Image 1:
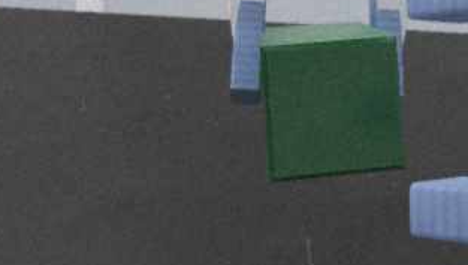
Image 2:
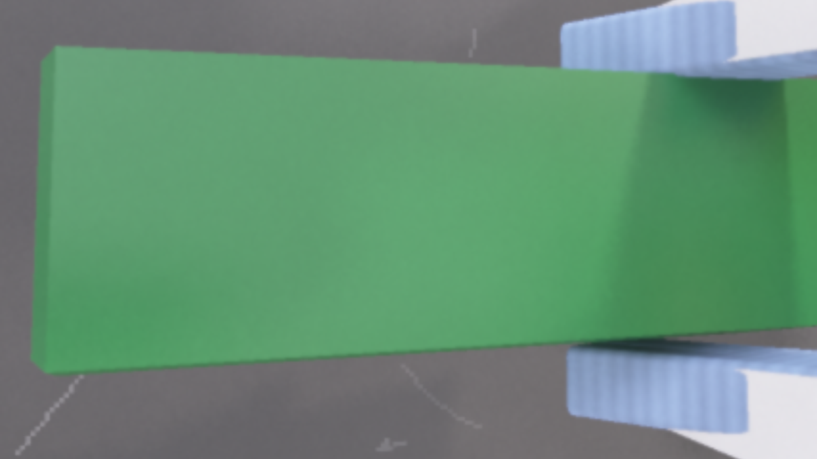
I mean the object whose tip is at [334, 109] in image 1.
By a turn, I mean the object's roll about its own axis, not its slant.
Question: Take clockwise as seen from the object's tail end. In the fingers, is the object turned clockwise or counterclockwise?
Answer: clockwise

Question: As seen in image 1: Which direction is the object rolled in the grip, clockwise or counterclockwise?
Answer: counterclockwise

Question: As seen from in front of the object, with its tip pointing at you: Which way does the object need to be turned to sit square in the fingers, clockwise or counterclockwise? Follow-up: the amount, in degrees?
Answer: 8° clockwise
